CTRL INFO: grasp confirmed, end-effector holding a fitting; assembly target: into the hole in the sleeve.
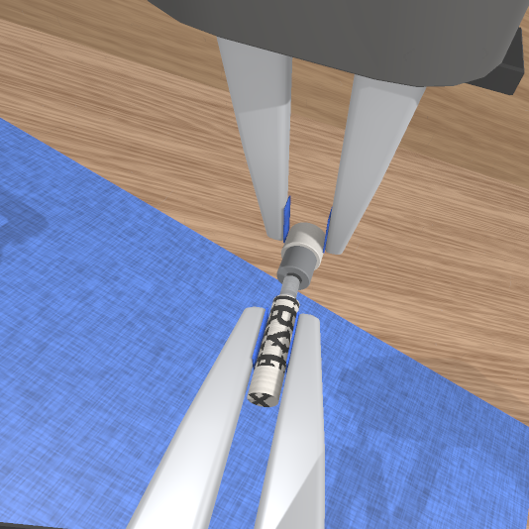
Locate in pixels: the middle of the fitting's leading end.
(291, 281)
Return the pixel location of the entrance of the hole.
(293, 279)
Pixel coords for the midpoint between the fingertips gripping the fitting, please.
(282, 315)
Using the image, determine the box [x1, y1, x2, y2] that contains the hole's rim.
[284, 272, 301, 285]
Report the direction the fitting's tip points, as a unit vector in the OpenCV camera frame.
[0.08, -0.75, 0.65]
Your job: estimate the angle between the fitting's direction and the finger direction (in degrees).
0
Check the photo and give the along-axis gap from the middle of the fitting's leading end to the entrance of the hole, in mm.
2.3
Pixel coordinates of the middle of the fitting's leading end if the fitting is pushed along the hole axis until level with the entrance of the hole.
(293, 276)
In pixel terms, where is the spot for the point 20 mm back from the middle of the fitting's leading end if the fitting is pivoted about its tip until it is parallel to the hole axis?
(276, 324)
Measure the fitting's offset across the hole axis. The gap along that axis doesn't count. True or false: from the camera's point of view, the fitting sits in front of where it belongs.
True
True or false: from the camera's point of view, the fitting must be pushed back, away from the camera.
True
